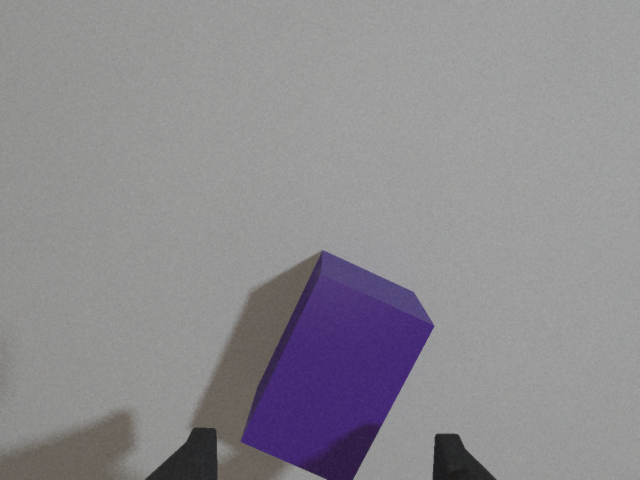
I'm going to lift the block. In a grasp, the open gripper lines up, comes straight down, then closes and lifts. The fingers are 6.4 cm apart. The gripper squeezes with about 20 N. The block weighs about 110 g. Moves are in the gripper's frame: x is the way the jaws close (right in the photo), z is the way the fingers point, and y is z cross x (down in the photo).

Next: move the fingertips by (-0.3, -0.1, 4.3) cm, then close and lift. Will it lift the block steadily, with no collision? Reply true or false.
true

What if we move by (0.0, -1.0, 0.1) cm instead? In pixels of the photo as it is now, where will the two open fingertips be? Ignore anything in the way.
(217, 422) and (434, 427)

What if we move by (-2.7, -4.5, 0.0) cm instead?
(118, 308) and (343, 313)
